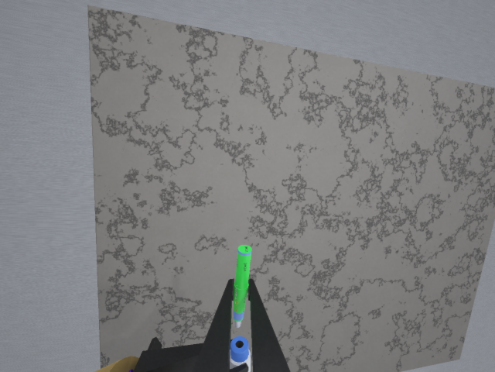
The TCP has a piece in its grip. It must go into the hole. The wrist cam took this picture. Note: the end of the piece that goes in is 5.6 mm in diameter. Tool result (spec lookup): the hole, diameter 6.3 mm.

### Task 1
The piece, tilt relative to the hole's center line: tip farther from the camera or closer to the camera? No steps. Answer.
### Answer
Farther
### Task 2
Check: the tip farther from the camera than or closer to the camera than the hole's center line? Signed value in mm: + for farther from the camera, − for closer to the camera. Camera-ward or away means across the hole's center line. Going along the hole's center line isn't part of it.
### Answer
-4.0
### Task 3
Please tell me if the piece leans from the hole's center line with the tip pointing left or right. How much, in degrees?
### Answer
Left, 5 degrees
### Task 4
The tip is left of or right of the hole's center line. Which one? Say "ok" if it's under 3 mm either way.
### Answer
ok
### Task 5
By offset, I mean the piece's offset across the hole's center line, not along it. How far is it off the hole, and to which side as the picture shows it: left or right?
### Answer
1.6 mm to the left
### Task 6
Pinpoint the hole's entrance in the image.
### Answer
(239, 344)
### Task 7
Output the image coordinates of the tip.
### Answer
(237, 324)
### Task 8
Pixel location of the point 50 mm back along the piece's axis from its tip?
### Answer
(242, 270)
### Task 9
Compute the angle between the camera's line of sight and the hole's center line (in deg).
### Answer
42 degrees
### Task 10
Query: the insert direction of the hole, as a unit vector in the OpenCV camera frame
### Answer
[0.00, 0.98, 0.20]
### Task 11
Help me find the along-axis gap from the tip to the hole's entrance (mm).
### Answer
22.5 mm
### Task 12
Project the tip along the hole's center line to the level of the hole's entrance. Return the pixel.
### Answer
(237, 349)
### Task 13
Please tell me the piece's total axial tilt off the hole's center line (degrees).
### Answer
9 degrees
